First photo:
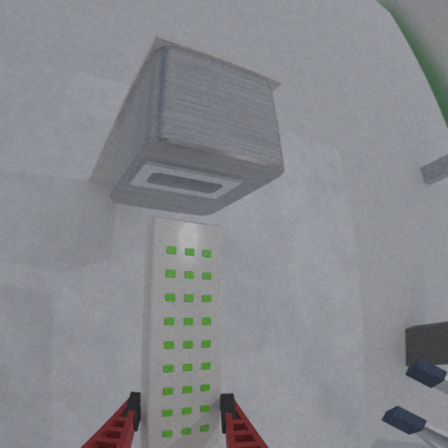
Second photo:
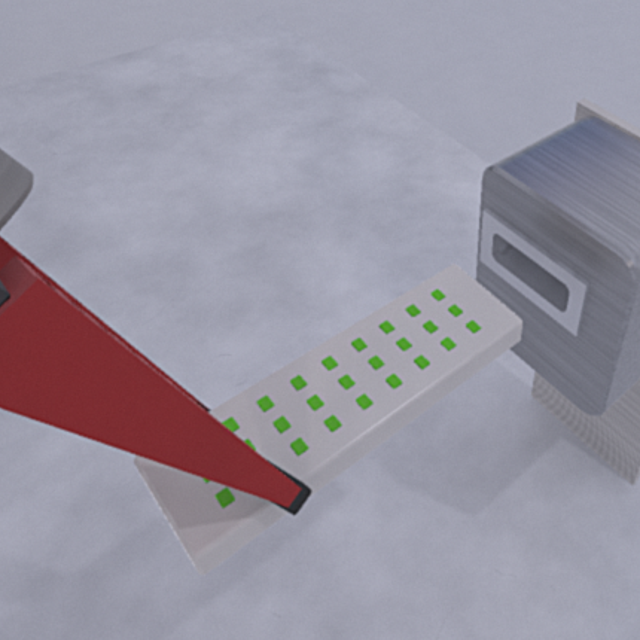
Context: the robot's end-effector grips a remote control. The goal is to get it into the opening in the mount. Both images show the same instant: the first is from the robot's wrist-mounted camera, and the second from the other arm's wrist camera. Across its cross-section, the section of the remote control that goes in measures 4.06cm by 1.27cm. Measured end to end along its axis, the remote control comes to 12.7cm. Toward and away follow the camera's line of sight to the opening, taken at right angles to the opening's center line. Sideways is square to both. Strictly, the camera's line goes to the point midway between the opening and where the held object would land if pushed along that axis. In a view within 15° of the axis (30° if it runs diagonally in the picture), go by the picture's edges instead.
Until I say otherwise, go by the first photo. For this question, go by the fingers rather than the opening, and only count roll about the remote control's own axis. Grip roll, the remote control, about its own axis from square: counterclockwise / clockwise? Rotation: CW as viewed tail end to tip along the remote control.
Clockwise
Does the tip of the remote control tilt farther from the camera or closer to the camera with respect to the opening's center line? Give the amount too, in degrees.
0°
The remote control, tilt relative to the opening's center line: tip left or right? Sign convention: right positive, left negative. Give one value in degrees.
1
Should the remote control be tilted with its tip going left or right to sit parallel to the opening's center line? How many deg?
1° left
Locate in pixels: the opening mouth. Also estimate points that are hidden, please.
(185, 183)
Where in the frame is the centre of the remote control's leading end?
(185, 223)
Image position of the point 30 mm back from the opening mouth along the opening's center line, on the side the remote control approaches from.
(184, 234)
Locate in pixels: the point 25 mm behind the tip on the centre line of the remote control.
(184, 268)
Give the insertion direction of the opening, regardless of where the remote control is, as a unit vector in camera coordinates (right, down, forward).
[0.00, -0.91, 0.40]
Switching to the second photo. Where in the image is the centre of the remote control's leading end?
(487, 300)
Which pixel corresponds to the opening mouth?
(528, 272)
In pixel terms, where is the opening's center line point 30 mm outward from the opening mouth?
(475, 308)
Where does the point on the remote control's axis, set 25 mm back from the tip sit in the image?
(438, 332)
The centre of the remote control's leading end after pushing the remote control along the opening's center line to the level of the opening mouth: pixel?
(528, 272)
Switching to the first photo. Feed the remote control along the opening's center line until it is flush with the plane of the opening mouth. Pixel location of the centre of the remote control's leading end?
(185, 183)
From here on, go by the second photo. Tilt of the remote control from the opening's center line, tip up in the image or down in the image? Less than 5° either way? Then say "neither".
neither
